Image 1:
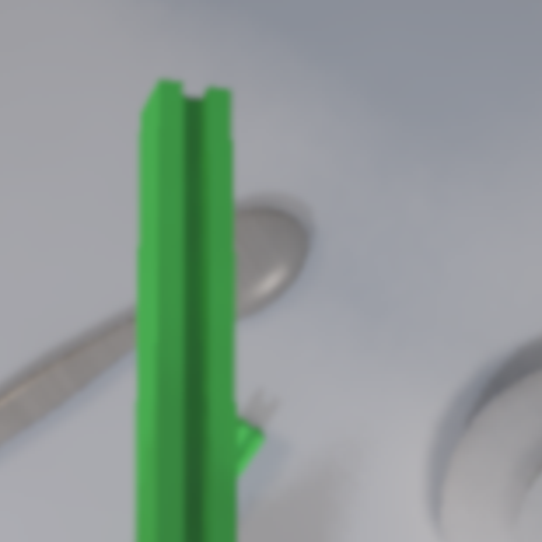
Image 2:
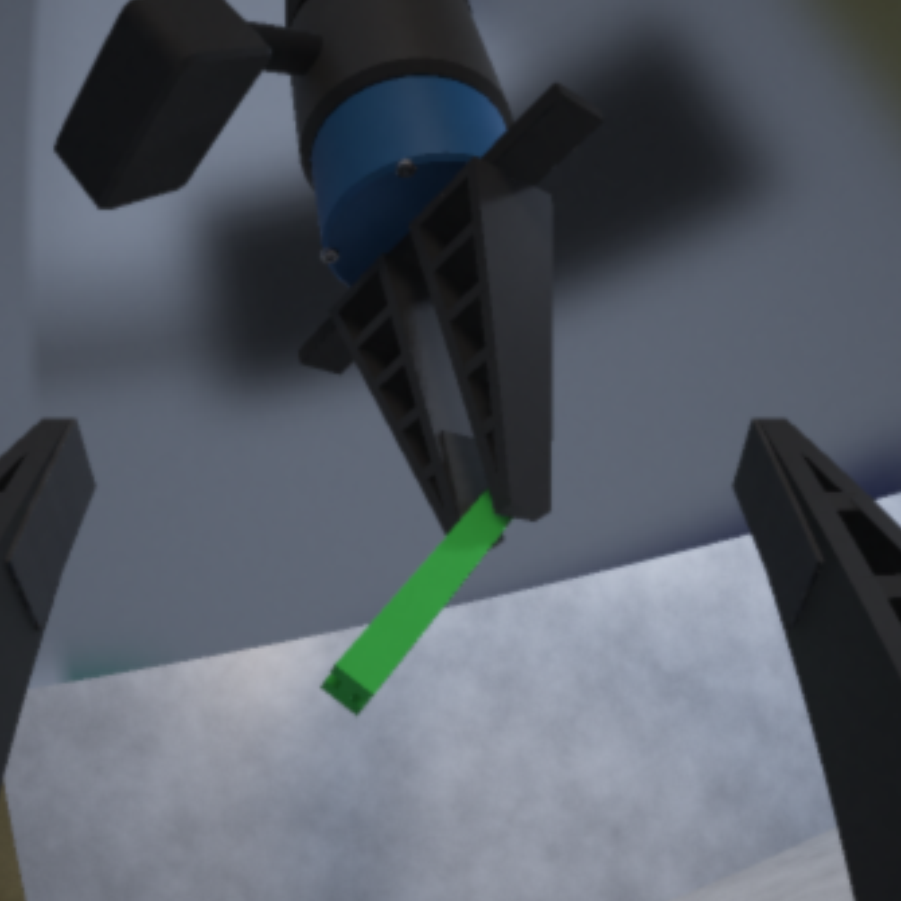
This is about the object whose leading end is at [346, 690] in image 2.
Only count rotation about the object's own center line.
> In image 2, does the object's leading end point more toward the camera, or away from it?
toward
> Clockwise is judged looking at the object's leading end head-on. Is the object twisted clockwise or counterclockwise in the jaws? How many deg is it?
counterclockwise, 17°
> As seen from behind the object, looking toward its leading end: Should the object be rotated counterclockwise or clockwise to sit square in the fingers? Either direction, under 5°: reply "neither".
counterclockwise
